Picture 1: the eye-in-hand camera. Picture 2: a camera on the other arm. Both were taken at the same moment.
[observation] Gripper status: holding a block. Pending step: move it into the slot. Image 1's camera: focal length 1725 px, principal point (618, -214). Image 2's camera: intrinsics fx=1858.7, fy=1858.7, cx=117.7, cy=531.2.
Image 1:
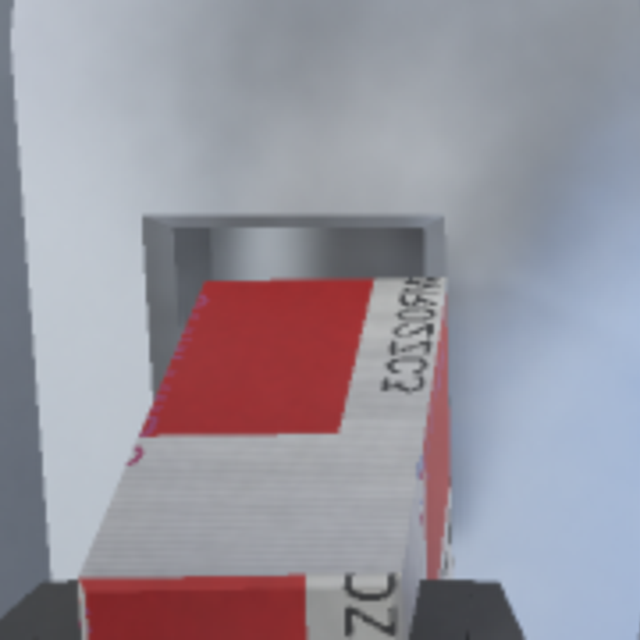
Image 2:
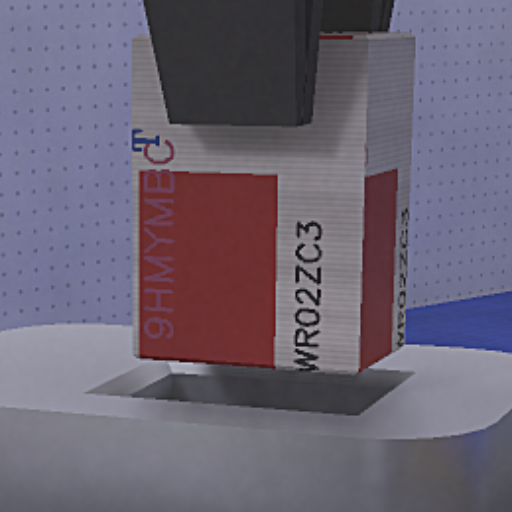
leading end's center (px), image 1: (332, 433)
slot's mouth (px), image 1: (300, 402)
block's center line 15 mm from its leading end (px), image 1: (290, 609)
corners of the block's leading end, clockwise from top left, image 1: (206, 277), (446, 274), (453, 582), (223, 586)
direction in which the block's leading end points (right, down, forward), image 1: [-0.03, -0.20, 0.98]
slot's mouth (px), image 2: (253, 382)
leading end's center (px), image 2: (270, 353)
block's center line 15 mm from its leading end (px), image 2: (273, 173)
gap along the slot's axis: 2.1 mm
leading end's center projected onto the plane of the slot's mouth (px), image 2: (270, 377)
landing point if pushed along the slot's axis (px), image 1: (338, 413)
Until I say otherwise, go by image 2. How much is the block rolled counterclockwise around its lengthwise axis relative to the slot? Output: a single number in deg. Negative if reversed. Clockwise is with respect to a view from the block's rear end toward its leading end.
0
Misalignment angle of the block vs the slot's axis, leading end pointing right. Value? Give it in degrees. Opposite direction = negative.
-1
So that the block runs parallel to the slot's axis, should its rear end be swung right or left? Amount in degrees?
left, 1 degree
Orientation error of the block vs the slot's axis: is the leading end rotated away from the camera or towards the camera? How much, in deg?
towards, 1 degree
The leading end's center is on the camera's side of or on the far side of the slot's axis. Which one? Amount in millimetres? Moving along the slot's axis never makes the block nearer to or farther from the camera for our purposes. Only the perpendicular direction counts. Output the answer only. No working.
far side, 1.8 mm
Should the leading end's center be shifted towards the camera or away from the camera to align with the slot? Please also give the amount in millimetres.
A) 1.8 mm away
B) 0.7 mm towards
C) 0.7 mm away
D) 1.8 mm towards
D
